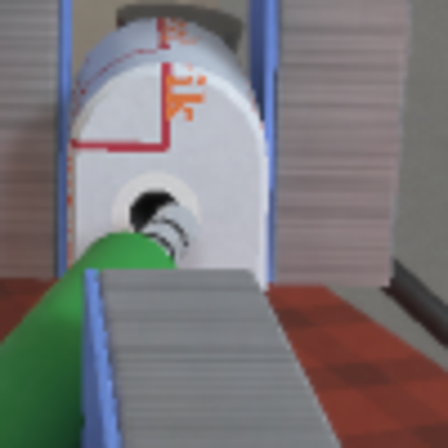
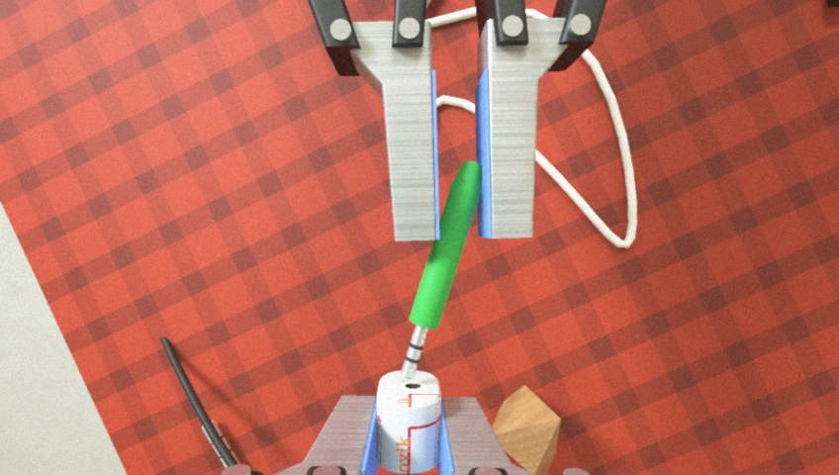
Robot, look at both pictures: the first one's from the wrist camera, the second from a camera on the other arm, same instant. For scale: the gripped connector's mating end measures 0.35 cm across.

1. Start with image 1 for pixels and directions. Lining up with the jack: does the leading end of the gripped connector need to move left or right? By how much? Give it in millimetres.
2 mm left
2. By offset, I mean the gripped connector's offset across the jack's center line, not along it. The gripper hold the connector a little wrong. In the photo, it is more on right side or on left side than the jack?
Right side
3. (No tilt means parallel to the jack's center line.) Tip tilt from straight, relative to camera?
2° away from the camera.
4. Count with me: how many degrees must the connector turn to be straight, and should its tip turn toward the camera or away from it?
2 degrees, toward the camera.
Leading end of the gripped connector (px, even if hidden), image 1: [177, 224]
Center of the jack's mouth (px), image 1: [156, 215]
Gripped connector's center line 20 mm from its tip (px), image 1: [105, 315]
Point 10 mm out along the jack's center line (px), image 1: [160, 259]
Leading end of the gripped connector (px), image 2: [406, 376]
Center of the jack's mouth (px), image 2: [412, 386]
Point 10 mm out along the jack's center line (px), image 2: [413, 346]
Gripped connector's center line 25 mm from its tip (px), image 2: [436, 281]
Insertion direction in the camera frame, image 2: [-0.02, 1.00, 0.04]
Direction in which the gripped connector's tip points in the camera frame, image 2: [-0.30, 0.95, 0.03]
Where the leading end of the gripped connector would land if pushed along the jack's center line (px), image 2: [406, 386]
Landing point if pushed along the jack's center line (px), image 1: [176, 214]
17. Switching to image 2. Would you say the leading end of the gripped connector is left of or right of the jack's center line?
Left
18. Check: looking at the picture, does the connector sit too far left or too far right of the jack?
Too far left
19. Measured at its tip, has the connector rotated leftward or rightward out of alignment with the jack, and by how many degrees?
Leftward, 16°
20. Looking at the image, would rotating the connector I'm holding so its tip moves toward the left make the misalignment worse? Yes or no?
Yes
